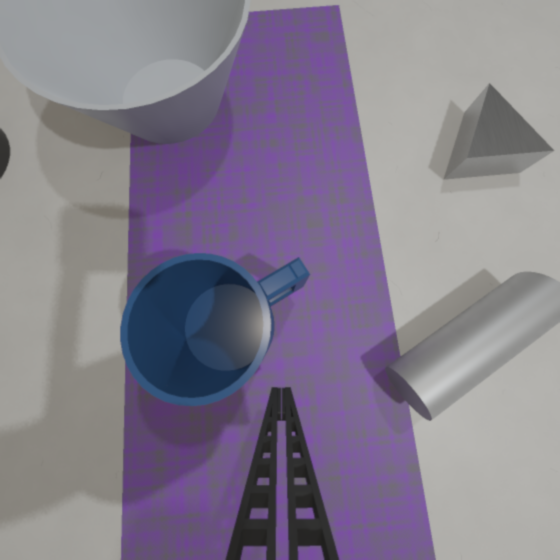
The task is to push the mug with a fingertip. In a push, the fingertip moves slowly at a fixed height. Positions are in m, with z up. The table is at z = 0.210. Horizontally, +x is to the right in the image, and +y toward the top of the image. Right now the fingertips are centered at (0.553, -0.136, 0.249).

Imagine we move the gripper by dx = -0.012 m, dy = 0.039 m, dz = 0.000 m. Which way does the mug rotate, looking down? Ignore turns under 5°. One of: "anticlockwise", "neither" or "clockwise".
anticlockwise
